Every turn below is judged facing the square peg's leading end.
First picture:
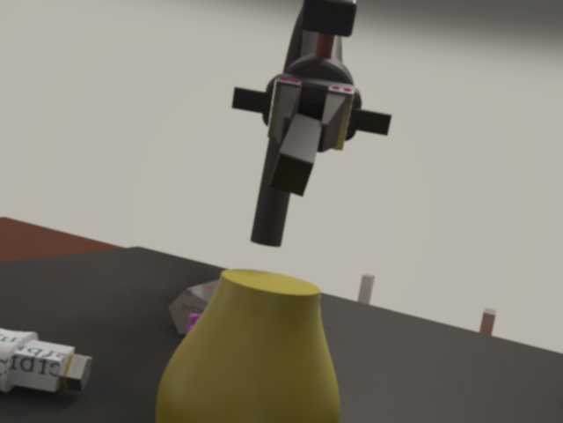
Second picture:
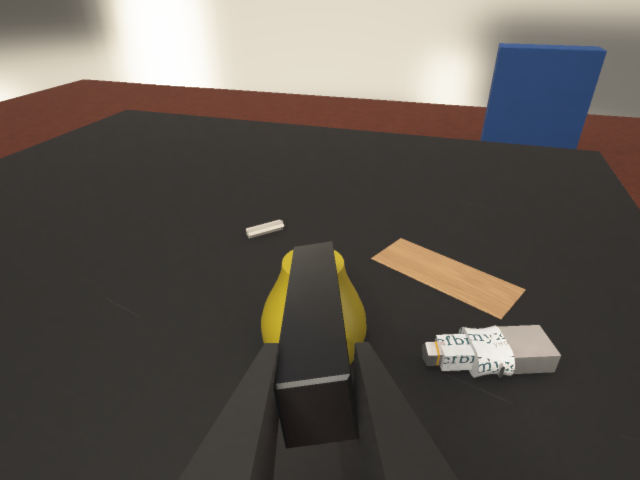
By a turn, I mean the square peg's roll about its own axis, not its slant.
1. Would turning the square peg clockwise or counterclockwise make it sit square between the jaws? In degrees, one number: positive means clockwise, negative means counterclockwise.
-8
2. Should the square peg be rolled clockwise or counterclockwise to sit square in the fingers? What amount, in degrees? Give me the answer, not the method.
counterclockwise, 8 degrees
